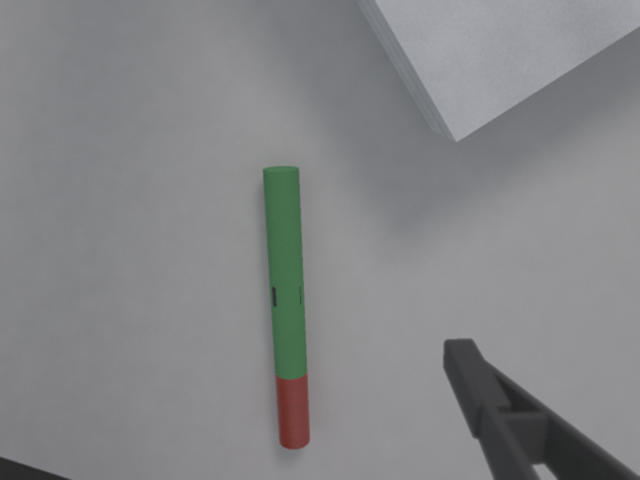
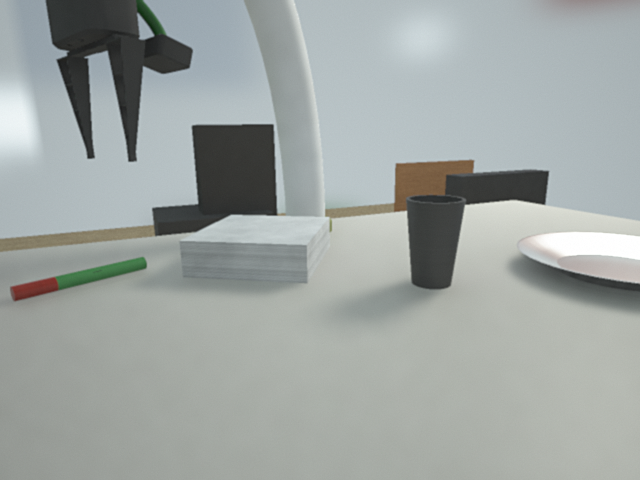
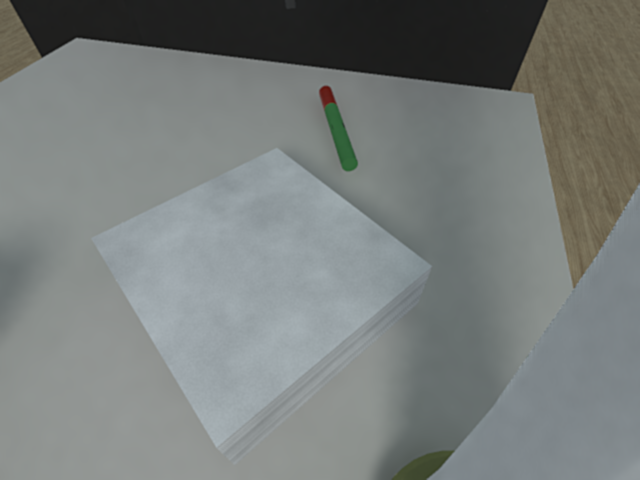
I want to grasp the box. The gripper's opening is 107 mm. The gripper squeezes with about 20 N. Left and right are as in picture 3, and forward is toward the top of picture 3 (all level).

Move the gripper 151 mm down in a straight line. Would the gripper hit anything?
Yes.
